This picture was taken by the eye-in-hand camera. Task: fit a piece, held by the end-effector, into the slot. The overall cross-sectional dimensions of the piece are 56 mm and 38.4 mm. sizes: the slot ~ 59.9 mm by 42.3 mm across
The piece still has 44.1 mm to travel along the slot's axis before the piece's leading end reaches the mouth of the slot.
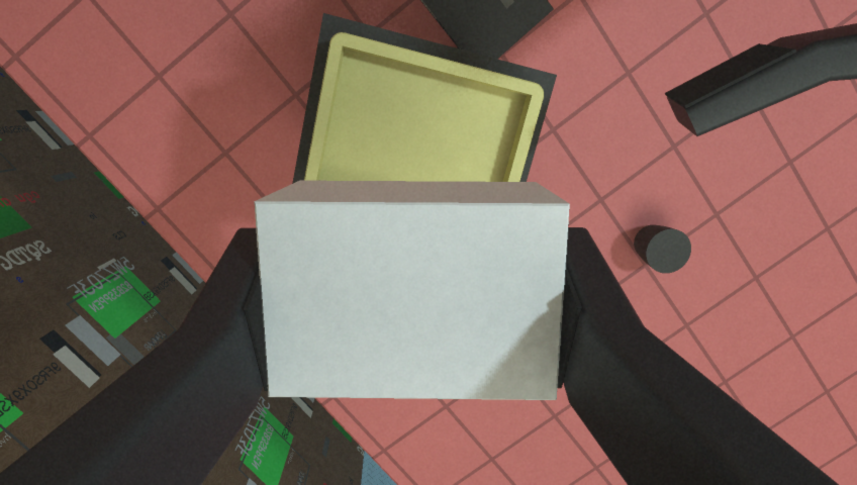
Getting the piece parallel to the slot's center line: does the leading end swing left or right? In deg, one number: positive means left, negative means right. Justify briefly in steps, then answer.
Leading end at [417, 259]
30 mm back along its center line: [412, 299]
If it were straight, that would be at [422, 302]
The difference has a component of 10.7 px left
At about 5.23 px/mm, that's 10.7 / 5.23 = 2.0 mm
Its tail end leans asin(2.0 / 30) = 4° that way, so its leading end points right
Answer: 4
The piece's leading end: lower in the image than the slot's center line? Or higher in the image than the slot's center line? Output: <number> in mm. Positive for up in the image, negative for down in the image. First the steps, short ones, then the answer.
Leading end at [417, 259], slot at [423, 139]
Gap along the axis ≈ 44.1 mm
Pushed straight in, it lands at [412, 221]
Its miss has a component of 81.7 px down in the image
Scale that way ≈ 3.11 px/mm
Offset = 81.7 / 3.11 = 26.3 mm
Answer: -26.3
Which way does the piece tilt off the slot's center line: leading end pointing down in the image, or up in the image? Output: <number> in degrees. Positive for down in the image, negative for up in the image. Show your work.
Leading end at [417, 259]
30 mm back along its center line: [412, 299]
If it were straight, that would be at [422, 302]
The difference has a component of 3.1 px up in the image
At about 4.92 px/mm, that's 3.1 / 4.92 = 0.6 mm
Its tail end leans asin(0.6 / 30) = 1° that way, so its leading end points down in the image
Answer: 1
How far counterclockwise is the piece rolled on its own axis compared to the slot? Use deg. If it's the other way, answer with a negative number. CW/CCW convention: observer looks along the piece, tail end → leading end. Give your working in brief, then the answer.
Across its leading end, its midline runs from [304, 258] to [531, 259]
Matched to the slot, that would run from [306, 232] to [527, 285]
So it's rolled about 13° counterclockwise
Answer: 13
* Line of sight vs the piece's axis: 15°
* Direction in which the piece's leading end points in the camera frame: [0.01, -0.23, 0.97]
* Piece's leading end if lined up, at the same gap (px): [431, 150]
